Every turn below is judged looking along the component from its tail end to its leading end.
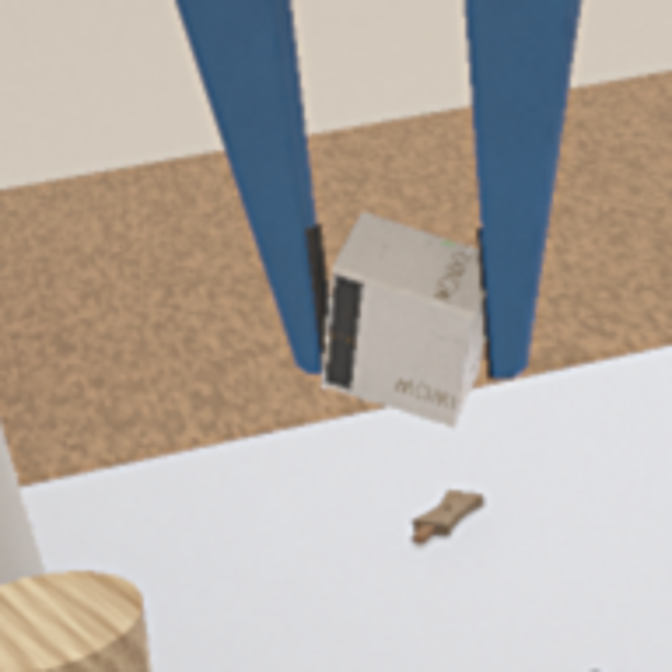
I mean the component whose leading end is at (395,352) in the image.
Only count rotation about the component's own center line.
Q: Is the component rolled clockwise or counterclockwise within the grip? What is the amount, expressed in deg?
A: 20.9° counterclockwise

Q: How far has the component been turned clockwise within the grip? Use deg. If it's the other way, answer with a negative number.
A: -20.9
